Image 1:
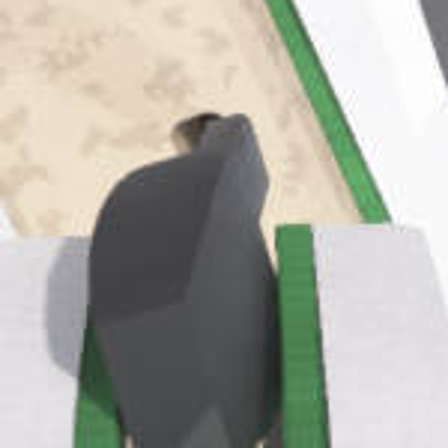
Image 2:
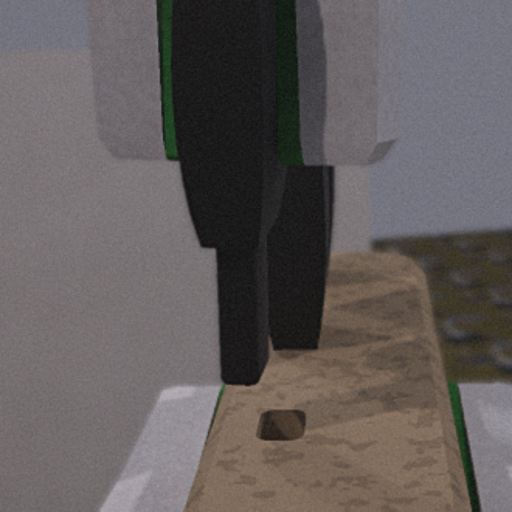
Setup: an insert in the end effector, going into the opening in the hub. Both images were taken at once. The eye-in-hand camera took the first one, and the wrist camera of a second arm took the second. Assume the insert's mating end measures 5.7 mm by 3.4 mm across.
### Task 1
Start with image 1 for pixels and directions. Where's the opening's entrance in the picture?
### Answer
(210, 157)

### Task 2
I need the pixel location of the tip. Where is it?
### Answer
(237, 155)

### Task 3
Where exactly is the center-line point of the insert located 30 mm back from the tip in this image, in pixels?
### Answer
(186, 320)

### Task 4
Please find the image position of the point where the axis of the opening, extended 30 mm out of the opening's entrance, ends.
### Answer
(189, 370)

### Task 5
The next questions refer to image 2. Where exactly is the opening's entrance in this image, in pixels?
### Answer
(281, 424)

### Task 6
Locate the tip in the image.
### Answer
(245, 369)

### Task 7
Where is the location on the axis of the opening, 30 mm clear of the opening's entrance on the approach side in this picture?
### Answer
(274, 85)

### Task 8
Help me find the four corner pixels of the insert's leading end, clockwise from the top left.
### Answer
(234, 353), (271, 355), (257, 387), (218, 385)

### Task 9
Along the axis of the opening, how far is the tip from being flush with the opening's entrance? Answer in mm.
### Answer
5.6 mm

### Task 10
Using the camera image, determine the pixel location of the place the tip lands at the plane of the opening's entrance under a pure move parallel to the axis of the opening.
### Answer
(247, 431)

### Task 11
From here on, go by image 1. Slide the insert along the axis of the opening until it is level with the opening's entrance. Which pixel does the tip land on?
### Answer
(239, 123)

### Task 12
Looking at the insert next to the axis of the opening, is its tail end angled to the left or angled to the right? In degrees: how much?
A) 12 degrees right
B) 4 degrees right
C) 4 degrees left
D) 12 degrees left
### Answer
C

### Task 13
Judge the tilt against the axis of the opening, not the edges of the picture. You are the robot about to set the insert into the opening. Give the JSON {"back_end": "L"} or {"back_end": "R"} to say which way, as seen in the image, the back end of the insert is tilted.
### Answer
{"back_end": "L"}

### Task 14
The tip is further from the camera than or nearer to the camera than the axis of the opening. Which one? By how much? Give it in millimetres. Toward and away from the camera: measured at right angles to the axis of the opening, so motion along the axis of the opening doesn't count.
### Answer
nearer, 2.7 mm

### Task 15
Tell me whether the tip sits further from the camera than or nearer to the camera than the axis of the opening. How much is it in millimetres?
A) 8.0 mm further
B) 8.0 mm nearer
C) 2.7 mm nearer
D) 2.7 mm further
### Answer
C

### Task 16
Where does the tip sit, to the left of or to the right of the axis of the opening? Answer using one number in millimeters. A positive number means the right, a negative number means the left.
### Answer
1.8

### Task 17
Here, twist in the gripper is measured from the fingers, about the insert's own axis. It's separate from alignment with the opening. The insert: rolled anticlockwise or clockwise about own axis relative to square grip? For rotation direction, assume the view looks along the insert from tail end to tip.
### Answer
anticlockwise

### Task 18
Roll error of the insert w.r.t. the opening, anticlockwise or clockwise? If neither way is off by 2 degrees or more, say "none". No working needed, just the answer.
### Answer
clockwise

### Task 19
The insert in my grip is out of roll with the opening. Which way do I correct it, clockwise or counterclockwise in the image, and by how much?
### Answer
Counterclockwise, by 7°.

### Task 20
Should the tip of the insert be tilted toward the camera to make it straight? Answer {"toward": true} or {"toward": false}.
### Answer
{"toward": true}

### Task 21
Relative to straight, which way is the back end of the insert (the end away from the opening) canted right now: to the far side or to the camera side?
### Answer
Camera side
